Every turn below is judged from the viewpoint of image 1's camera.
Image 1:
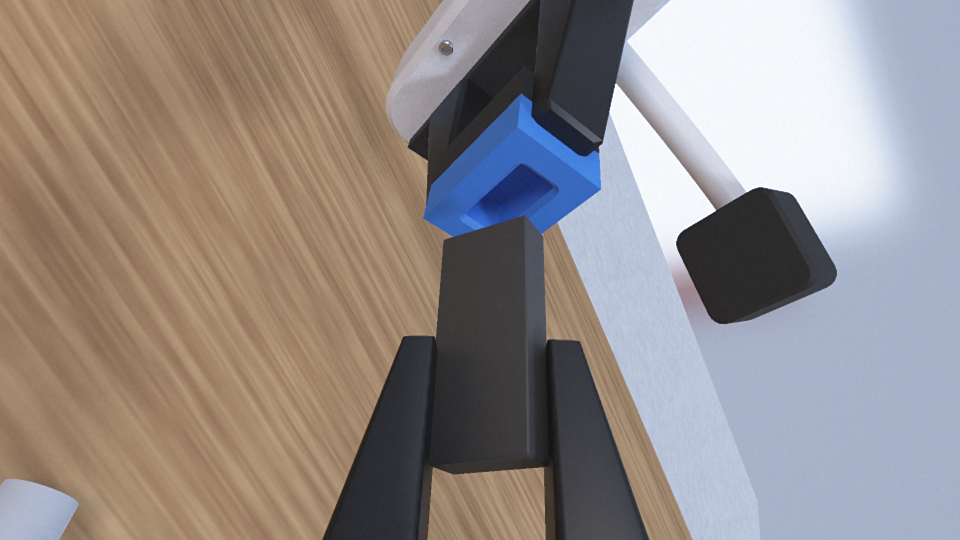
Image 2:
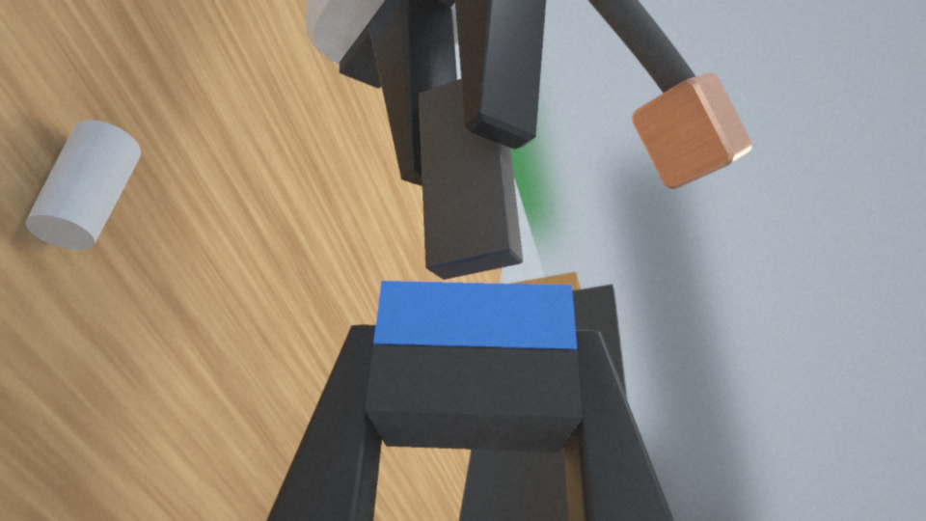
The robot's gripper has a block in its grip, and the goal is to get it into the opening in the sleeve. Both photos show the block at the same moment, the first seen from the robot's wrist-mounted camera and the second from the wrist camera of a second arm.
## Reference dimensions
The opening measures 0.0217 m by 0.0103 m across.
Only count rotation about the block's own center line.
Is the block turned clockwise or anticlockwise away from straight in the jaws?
Anticlockwise
